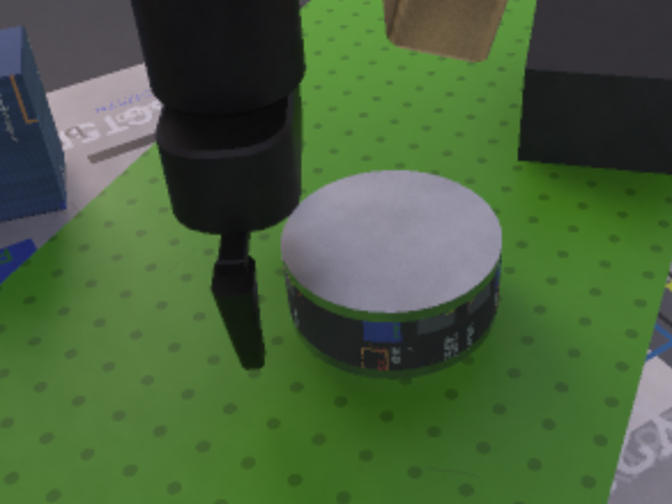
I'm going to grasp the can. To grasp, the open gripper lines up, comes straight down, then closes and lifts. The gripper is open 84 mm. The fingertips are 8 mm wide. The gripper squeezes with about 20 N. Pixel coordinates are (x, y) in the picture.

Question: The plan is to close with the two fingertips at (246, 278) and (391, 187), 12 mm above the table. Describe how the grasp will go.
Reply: It slips out as the fingers close.
